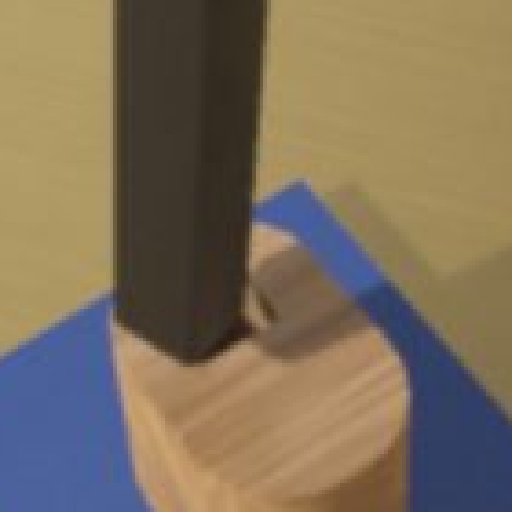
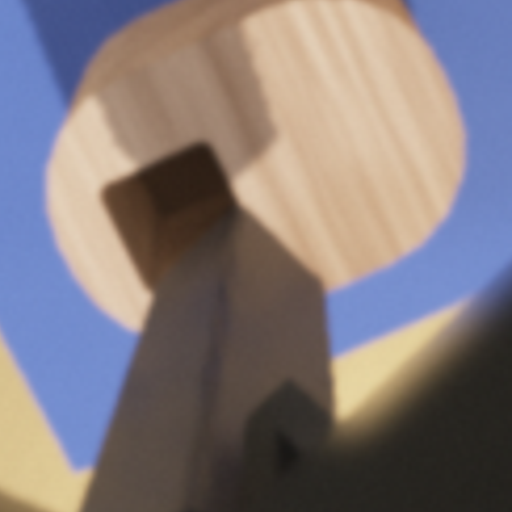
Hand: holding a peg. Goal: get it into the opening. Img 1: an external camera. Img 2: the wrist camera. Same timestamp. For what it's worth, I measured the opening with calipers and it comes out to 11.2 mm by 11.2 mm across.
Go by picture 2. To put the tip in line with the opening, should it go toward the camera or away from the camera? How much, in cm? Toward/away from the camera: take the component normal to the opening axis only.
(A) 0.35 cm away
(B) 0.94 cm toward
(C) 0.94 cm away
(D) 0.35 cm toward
D
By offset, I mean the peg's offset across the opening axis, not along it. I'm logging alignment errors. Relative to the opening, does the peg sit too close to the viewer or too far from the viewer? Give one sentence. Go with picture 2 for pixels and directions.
It sits too far from the viewer.
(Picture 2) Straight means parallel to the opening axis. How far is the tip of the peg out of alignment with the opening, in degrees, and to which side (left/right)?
2 degrees, right
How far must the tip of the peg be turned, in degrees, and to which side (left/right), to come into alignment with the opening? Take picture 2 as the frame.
2 degrees, left
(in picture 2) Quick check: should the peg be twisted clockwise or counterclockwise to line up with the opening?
clockwise
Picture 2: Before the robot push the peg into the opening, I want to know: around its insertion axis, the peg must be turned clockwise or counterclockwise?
Clockwise
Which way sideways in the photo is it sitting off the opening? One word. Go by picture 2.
right
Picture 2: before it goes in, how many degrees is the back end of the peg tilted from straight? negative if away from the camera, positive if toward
+5°
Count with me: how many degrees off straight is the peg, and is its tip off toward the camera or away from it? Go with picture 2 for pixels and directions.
5 degrees, away from the camera.
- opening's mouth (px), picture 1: (210, 309)
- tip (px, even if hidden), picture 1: (179, 315)
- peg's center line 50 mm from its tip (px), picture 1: (191, 12)
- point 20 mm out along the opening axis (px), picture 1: (199, 209)
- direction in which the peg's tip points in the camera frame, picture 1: [-0.03, 0.60, 0.80]
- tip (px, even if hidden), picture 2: (240, 287)
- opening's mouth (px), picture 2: (178, 218)
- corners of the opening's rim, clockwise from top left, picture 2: (93, 189), (208, 136), (262, 247), (148, 299)
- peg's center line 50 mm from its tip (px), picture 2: (219, 458)
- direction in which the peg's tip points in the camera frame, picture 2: [0.04, -0.20, 0.98]
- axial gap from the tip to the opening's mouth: 0.86 cm
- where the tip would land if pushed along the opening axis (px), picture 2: (240, 259)
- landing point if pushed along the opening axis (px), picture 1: (185, 355)
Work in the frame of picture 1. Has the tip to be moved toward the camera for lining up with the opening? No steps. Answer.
no
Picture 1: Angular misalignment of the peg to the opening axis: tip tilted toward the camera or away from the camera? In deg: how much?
toward, 2°
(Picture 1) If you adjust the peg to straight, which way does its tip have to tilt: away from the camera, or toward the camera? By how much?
Away from the camera, 2 degrees
